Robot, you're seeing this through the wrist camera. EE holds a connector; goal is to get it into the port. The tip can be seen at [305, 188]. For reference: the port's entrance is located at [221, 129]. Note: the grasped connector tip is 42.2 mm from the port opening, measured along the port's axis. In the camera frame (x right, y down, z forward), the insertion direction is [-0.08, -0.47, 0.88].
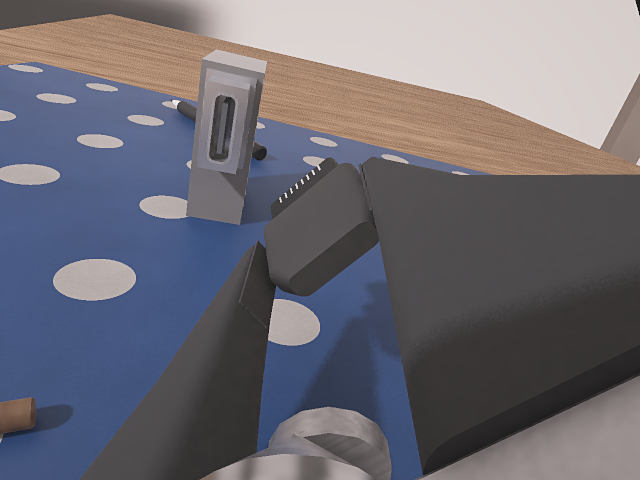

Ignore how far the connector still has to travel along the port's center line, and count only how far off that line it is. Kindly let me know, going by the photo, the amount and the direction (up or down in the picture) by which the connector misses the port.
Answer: Down, 7 mm
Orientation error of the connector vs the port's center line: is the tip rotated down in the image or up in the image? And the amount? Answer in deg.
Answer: up, 1 degree
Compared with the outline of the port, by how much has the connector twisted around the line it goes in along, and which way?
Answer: Clockwise, 38°.
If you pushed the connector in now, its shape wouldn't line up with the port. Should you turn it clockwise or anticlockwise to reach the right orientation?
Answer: Turn it anticlockwise.
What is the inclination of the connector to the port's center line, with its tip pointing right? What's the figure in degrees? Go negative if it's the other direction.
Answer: -6
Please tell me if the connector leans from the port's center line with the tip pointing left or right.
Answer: left
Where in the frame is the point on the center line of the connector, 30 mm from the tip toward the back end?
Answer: [325, 240]
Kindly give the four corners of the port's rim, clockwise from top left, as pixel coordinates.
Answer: [216, 93], [236, 98], [227, 163], [208, 159]
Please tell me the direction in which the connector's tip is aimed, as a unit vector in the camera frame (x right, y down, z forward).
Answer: [-0.18, -0.48, 0.86]
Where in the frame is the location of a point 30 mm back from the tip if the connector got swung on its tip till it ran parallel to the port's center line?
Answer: [312, 238]
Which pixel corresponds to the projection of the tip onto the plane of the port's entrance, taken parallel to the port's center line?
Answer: [299, 146]
